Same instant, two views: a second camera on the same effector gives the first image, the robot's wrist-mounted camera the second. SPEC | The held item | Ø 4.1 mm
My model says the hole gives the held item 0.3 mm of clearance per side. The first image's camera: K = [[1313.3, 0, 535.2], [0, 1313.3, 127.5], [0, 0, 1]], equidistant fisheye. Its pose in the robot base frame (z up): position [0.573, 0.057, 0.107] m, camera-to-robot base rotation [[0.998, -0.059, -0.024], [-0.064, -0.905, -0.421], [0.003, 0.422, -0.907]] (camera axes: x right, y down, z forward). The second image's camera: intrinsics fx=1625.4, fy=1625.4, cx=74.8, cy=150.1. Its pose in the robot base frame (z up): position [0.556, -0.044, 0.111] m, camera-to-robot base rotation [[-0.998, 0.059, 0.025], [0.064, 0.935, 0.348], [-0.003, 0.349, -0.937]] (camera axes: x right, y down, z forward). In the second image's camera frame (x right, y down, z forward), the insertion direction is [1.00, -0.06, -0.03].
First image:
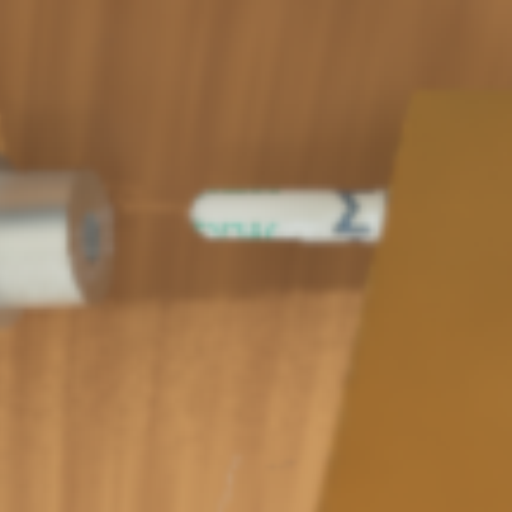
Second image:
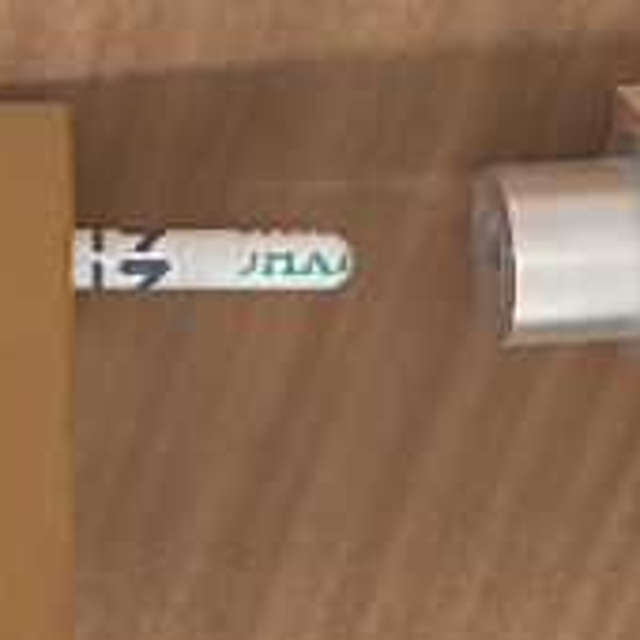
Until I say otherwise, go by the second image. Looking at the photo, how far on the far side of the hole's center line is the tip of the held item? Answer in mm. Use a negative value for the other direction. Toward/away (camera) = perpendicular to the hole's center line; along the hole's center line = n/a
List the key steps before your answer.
The second image: tip at [351, 259], hole at [493, 255]
The first image: tip at [193, 213], hole at [91, 237]
Let g be the gap along the axis, d the offset away from the second image's camera, and s the offset downward in the second image
s ≈ -0.3 mm
In the second image it looks 9.6 mm out along the axis: 0.98 g + 0.22 d = 9.6
In the first image it looks -1.7 mm across the axis (down is positive): -0.8 d - 0.59 s = -1.7
Solving: g = 9.3 mm, d = 2.3 mm
Answer: 2.3

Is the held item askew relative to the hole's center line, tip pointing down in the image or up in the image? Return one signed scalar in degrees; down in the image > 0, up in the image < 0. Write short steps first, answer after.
Tip at [351, 259]
10 mm back along its center line: [209, 259]
If it were straight, that would be at [209, 267]
The difference has a component of 8.1 px up in the image
At about 14.28 px/mm, that's 8.1 / 14.28 = 0.6 mm
Its tail end leans asin(0.6 / 10) = 3° that way, so its tip points down in the image
Answer: 3
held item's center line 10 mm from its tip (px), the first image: [303, 215]
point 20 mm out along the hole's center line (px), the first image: [307, 227]
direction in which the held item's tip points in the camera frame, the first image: [-1.00, 0.00, 0.00]
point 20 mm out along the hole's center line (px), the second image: [201, 272]
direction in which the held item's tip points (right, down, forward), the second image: [1.00, 0.00, 0.00]
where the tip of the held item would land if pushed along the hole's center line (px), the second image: [485, 251]
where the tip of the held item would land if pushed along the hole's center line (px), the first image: [96, 218]

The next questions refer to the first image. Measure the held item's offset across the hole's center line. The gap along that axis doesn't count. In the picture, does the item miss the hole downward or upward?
It misses upward in the picture.

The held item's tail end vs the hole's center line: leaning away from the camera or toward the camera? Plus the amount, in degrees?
2 degrees away

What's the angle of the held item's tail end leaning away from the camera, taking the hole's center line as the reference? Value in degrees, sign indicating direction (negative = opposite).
2
